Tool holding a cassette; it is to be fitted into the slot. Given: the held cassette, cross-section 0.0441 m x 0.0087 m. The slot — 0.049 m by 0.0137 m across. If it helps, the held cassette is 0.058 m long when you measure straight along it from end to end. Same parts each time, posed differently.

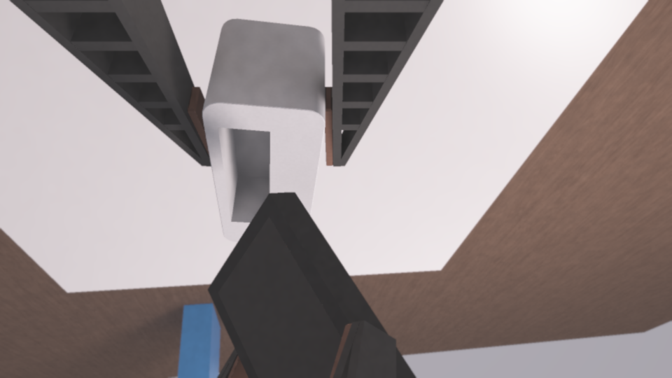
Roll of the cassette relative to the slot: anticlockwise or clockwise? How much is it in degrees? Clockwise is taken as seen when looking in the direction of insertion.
clockwise, 29°
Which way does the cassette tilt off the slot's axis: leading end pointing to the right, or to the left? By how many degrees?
left, 30°
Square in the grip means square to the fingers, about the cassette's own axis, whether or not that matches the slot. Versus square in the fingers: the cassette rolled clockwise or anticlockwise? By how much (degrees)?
clockwise, 9°
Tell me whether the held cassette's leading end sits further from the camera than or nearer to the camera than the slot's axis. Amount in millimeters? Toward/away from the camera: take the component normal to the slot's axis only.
further, 2.6 mm
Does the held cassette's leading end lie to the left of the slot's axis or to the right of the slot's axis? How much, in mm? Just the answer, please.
right, 1.9 mm

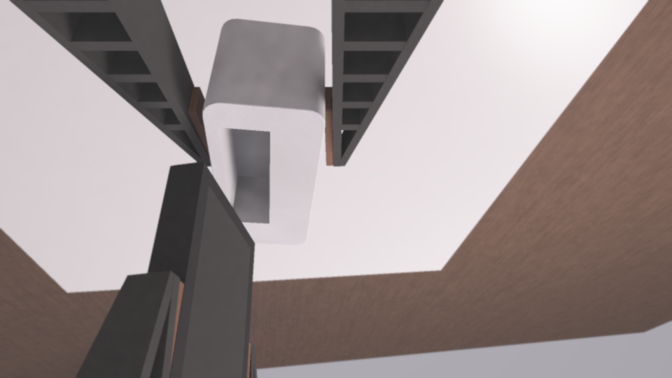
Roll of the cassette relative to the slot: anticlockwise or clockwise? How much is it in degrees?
anticlockwise, 15°
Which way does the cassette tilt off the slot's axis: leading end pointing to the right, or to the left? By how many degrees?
left, 2°
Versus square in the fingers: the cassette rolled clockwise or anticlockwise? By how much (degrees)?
0°
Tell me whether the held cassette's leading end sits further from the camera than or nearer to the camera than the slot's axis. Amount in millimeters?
nearer, 1.1 mm
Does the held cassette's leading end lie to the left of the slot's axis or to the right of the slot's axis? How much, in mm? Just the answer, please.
left, 7.3 mm

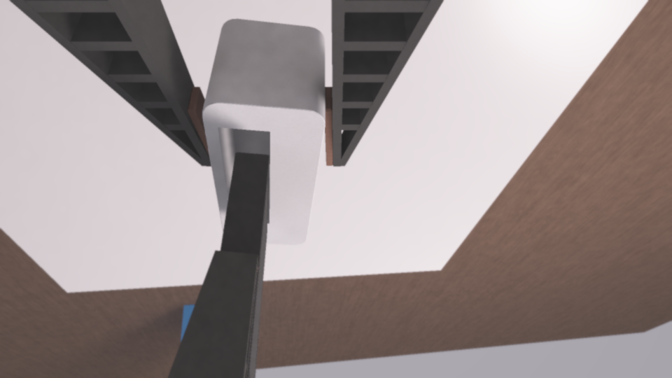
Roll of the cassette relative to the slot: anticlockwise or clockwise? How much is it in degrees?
clockwise, 1°
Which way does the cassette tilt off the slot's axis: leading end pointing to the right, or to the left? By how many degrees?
0°
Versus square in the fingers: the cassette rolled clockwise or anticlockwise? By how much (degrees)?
0°
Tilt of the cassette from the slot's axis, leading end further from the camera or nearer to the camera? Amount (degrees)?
0°
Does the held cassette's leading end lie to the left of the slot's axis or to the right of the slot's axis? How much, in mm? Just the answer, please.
right, 2.3 mm

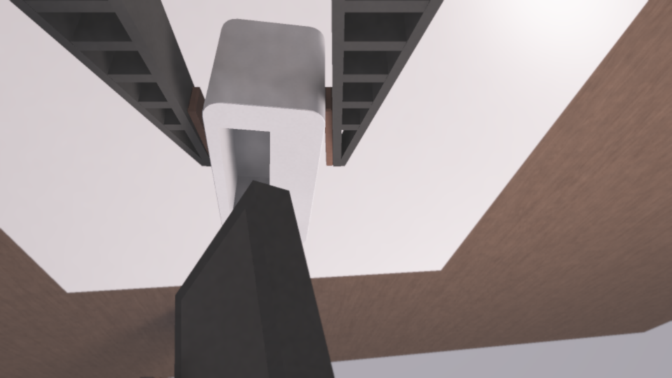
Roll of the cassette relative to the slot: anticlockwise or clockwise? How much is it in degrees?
clockwise, 28°
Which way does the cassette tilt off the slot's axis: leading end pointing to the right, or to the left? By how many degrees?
left, 11°
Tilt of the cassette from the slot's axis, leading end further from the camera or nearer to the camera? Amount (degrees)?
further, 11°
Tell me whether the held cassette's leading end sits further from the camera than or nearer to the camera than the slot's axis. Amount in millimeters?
nearer, 16.5 mm
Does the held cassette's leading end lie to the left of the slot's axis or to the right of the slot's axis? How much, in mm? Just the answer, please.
left, 3.3 mm

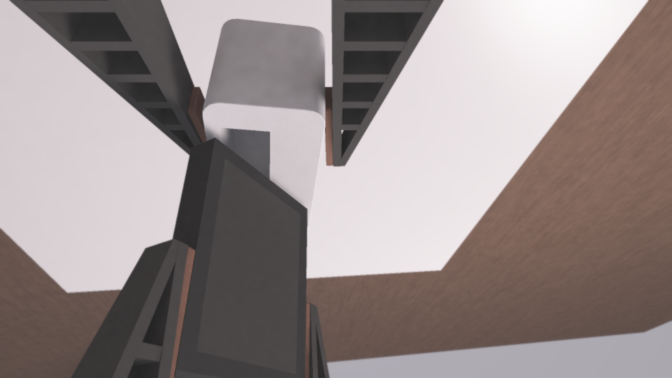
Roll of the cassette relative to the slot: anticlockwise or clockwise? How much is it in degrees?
anticlockwise, 37°
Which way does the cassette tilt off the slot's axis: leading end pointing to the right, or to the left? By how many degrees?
left, 1°
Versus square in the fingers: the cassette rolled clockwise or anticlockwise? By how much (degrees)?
0°
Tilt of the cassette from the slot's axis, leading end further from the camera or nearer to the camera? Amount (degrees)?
nearer, 2°
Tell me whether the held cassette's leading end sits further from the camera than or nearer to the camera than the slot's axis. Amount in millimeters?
nearer, 4.0 mm
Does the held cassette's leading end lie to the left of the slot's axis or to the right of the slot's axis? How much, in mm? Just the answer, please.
right, 2.4 mm

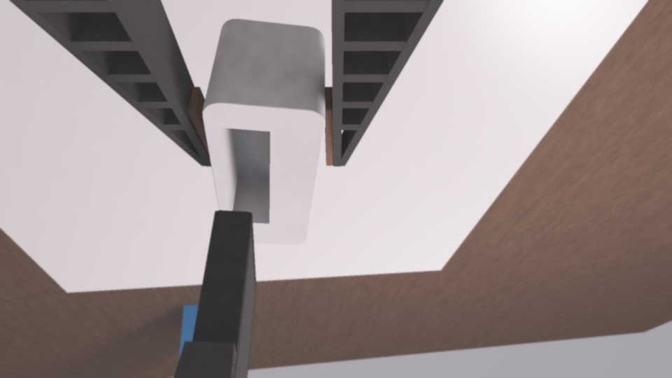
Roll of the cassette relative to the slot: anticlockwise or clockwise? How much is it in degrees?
0°
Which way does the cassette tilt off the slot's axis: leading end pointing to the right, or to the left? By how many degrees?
0°
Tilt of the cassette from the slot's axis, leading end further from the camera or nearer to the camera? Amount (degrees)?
0°
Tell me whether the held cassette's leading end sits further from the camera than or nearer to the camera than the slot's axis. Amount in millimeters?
0.0 mm
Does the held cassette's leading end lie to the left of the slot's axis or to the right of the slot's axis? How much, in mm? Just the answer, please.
0.0 mm

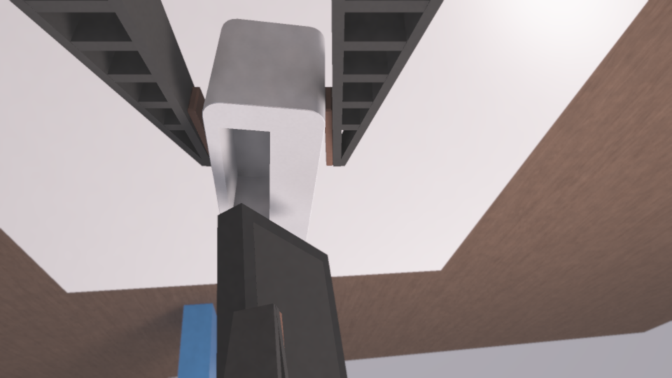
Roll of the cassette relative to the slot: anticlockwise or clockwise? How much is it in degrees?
anticlockwise, 38°
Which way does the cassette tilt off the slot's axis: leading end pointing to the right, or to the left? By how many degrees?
left, 8°
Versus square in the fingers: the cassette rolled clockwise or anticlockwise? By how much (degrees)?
anticlockwise, 21°
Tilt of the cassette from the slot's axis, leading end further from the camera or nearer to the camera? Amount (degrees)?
further, 2°
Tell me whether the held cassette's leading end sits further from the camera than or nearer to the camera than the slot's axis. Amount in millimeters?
further, 6.5 mm
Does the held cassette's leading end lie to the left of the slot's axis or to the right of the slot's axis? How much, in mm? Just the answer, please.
right, 11.0 mm

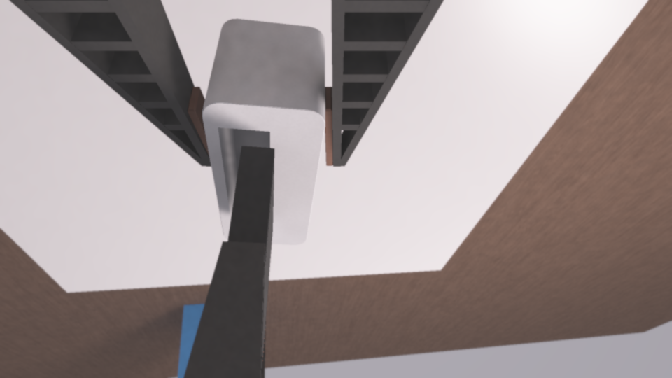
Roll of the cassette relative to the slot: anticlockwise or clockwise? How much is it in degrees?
0°
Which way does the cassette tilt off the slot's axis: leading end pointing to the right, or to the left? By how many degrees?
0°
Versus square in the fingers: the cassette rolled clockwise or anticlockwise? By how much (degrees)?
0°
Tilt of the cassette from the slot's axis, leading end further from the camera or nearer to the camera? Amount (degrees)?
0°
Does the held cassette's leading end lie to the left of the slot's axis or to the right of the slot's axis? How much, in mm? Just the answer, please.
right, 3.9 mm
